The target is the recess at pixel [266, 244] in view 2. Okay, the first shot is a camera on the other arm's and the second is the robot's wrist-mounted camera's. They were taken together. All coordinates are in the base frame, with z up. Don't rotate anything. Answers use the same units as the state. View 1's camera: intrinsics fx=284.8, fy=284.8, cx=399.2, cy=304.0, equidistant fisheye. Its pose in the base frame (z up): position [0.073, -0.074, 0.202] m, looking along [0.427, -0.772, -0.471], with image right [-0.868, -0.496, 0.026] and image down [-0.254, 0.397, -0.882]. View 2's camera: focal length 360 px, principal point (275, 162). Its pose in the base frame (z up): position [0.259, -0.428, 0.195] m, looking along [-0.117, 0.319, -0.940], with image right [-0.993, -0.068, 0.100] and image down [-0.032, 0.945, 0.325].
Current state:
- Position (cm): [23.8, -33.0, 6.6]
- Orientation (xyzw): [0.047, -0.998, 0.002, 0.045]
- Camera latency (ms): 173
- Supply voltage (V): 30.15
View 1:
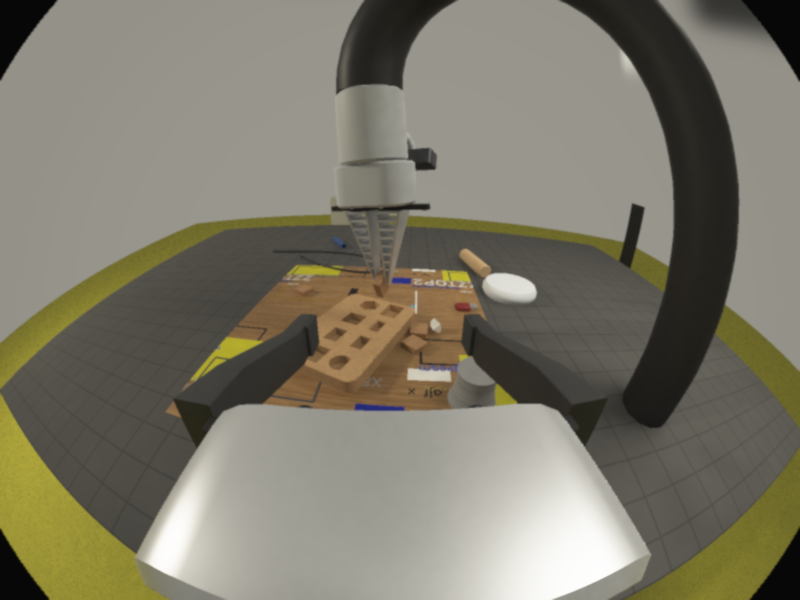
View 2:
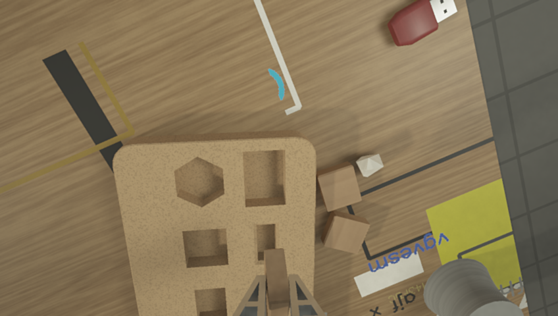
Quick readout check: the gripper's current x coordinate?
23.8

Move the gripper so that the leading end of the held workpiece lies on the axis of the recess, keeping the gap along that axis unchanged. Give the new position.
[23.7, -31.4, 6.6]

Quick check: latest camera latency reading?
173 ms

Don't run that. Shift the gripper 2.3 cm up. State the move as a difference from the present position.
[0.0, 0.0, 2.3]
